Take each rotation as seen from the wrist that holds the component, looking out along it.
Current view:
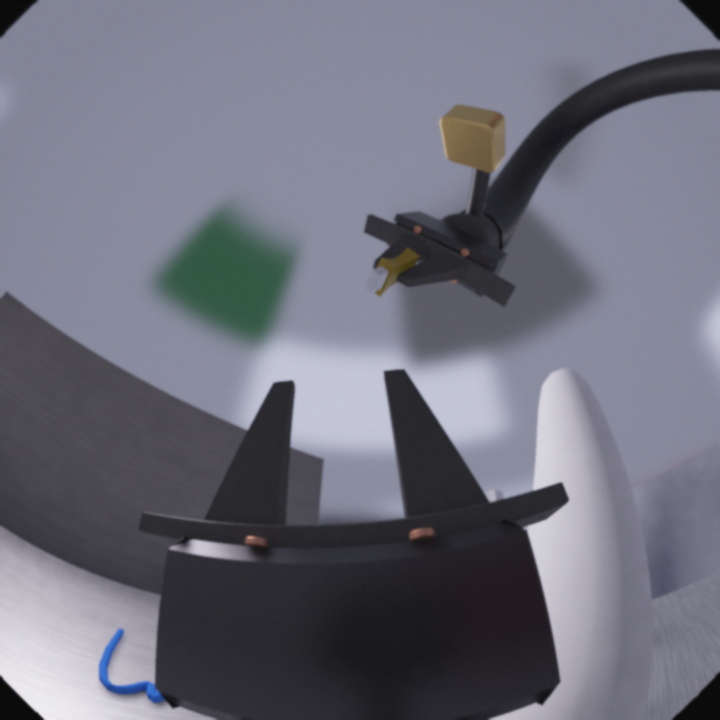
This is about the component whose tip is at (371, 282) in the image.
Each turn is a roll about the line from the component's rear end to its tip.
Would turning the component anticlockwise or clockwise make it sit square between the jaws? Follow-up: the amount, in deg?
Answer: 10 degrees clockwise
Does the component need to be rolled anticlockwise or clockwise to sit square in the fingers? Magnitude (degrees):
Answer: 10 degrees clockwise
